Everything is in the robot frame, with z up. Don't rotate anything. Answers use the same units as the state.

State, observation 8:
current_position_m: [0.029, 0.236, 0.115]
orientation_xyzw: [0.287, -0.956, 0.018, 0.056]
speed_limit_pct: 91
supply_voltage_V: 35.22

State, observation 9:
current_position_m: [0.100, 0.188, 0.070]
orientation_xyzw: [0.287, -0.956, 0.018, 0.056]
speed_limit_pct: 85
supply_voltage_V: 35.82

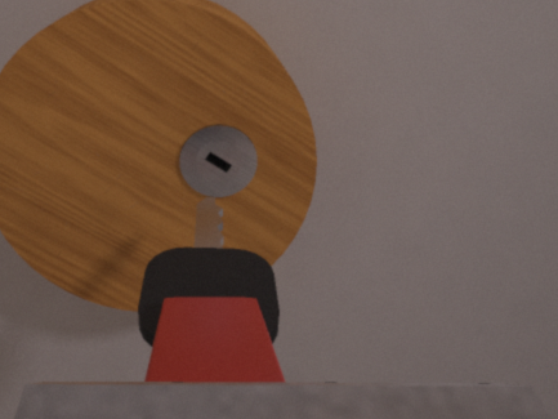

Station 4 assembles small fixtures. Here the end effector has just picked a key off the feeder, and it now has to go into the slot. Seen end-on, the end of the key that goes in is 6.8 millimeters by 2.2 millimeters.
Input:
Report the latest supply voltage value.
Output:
35.82 V
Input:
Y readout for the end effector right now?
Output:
0.188
